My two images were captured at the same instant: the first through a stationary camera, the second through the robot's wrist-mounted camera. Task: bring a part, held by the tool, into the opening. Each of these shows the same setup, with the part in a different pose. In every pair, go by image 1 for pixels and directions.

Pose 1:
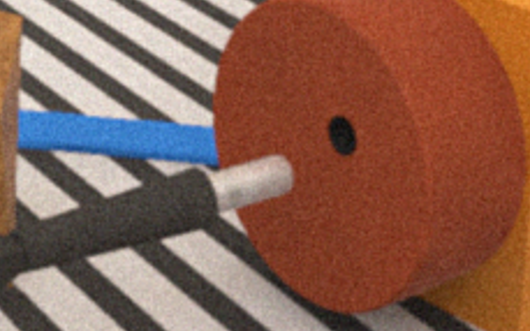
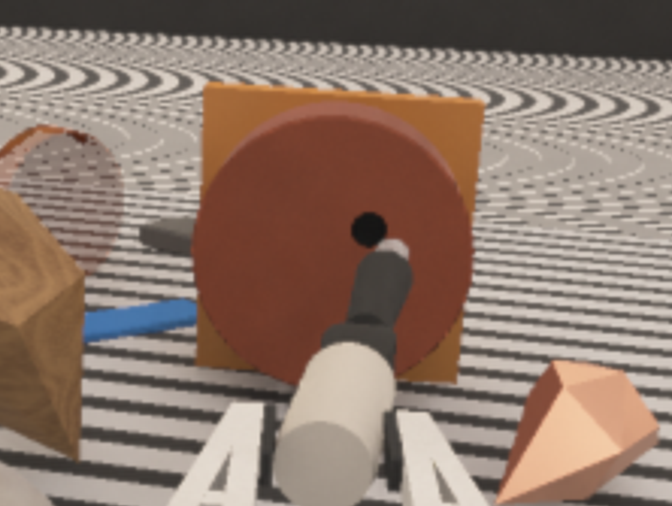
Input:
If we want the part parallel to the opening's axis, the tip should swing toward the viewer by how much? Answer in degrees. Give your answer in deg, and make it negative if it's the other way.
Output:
-5

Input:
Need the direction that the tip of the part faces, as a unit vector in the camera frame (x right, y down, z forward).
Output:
[0.81, -0.19, 0.55]

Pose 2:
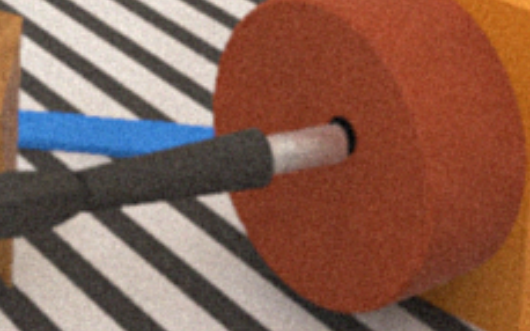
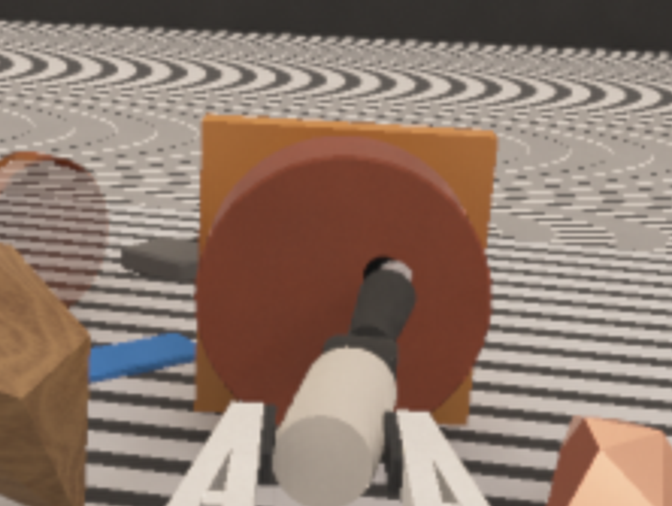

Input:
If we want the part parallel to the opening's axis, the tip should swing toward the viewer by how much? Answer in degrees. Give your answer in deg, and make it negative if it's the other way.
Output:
-6

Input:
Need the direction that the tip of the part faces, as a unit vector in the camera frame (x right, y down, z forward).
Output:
[0.84, -0.12, 0.53]

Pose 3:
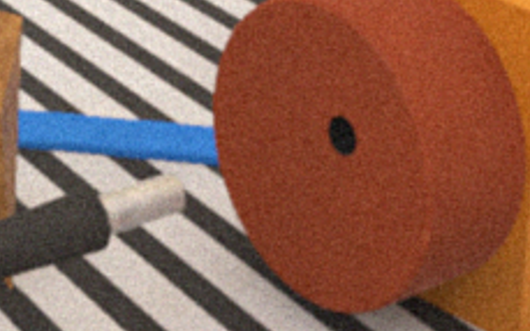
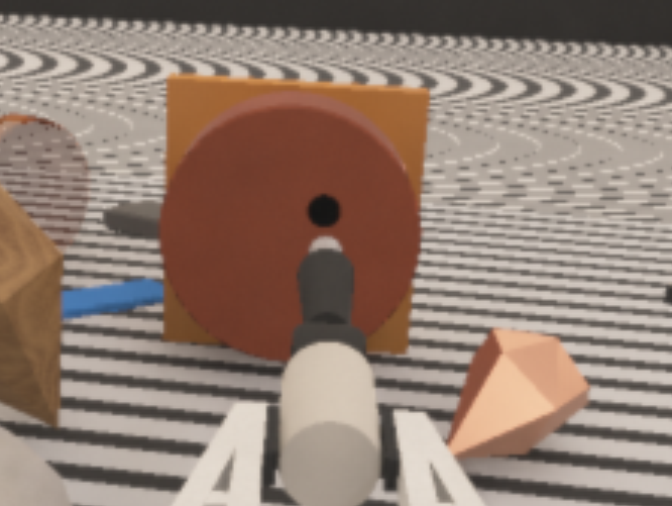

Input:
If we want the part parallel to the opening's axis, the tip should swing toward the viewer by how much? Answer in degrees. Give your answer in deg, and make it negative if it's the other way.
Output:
0

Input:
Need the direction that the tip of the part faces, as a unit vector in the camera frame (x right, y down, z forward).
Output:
[0.75, -0.20, 0.63]

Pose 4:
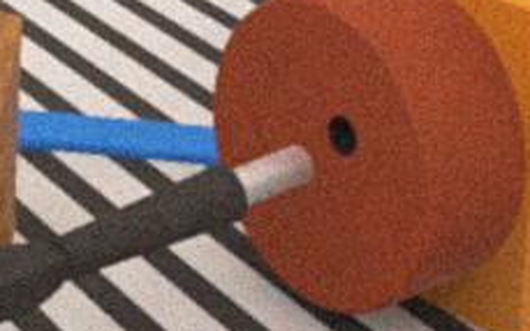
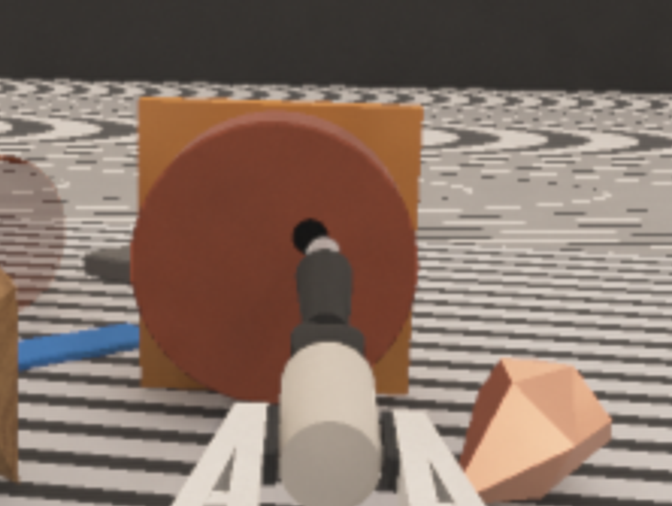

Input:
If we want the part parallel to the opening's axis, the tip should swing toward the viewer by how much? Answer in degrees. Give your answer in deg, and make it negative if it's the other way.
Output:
-1

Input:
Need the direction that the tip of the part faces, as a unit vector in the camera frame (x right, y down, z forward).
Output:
[0.75, -0.24, 0.61]

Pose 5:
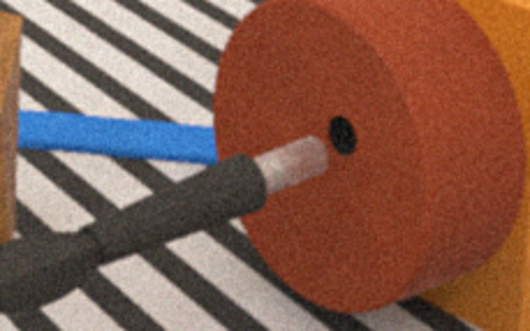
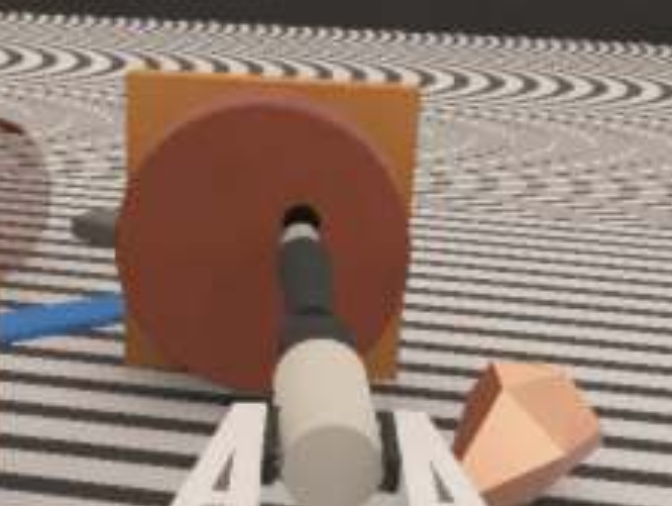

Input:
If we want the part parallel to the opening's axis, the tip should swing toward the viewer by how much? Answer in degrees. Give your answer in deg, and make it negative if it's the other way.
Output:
2

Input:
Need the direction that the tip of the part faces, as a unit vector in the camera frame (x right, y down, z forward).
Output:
[0.72, -0.24, 0.66]

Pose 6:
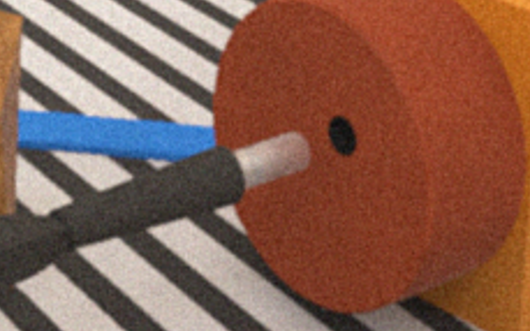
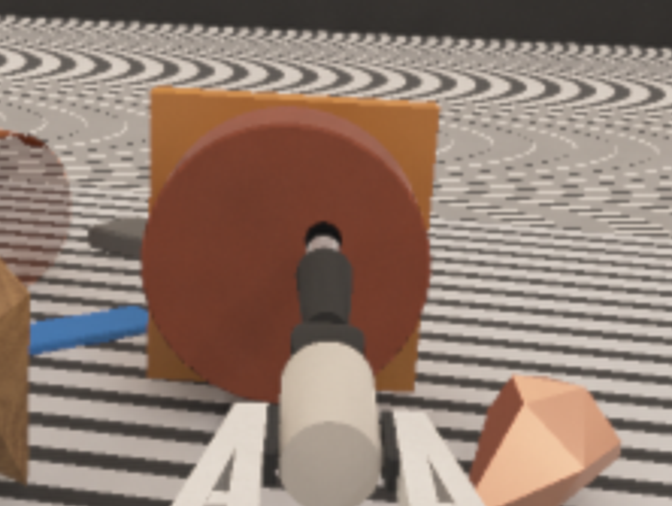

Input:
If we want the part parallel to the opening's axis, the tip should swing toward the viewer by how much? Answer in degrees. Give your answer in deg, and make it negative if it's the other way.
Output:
0

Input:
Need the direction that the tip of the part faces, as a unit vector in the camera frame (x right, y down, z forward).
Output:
[0.75, -0.20, 0.63]
